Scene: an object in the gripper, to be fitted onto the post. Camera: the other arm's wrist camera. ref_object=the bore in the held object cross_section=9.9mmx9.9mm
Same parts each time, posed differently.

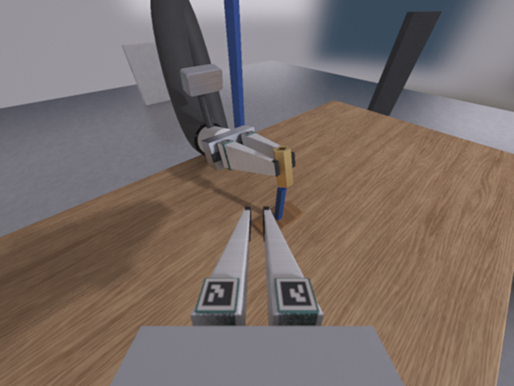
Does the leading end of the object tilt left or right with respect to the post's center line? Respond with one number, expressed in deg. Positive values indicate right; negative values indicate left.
12

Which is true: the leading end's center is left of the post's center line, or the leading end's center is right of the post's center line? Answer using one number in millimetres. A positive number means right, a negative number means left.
3.3

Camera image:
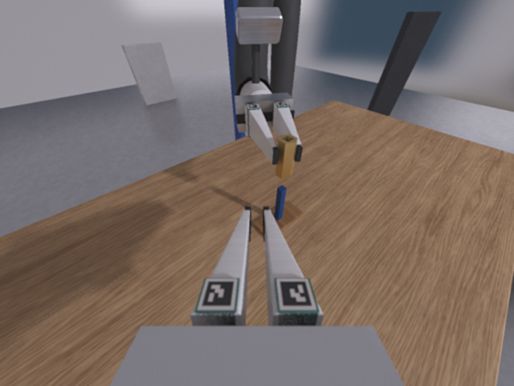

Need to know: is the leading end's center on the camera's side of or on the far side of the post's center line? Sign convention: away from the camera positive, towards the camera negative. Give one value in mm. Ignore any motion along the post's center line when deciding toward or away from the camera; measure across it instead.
-0.1

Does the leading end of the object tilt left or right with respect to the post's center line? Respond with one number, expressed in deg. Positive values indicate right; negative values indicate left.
1

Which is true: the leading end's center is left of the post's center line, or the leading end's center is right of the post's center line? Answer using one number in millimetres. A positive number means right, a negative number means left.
-0.1
